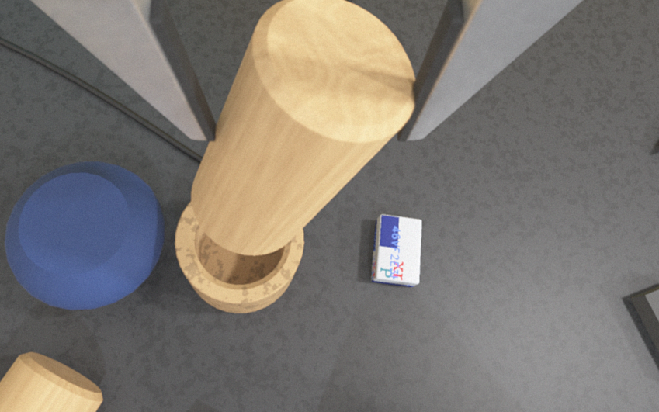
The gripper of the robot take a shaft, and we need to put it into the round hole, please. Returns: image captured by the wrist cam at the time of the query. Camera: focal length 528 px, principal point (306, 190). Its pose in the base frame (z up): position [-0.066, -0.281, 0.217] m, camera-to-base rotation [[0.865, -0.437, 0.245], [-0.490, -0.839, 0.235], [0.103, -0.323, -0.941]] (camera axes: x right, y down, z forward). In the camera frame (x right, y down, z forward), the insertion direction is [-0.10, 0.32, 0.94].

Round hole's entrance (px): (240, 238)
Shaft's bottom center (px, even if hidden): (247, 203)
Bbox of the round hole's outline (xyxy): [194, 195, 285, 283]
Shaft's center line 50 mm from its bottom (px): (311, 106)
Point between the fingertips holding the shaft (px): (306, 133)
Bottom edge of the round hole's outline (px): (238, 283)
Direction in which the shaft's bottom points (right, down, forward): [-0.35, 0.41, 0.84]
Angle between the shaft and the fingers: 23 degrees
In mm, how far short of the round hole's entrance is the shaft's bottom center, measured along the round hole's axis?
Hard to tell when looking along the axis: probably 39 to 59 mm. A side view would help.
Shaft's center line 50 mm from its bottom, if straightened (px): (246, 125)
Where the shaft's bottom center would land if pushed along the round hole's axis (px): (247, 238)
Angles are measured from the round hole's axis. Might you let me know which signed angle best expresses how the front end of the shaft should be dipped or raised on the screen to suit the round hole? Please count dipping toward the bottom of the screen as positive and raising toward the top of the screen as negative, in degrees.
-7°
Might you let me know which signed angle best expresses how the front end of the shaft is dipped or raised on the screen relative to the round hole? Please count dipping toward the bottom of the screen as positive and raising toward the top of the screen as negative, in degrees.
+7°
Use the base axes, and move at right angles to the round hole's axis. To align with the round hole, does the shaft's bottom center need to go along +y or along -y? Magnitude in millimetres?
+y, 1 mm
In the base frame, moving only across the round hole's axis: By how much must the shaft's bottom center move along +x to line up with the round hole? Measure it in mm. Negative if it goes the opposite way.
-2
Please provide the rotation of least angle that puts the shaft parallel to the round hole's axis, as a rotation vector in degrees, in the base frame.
[-1, -16, 0]
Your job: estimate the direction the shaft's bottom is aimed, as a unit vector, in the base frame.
[-0.28, 0.02, -0.96]
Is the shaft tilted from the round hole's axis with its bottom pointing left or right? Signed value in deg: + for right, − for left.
-15
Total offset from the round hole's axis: 3 mm
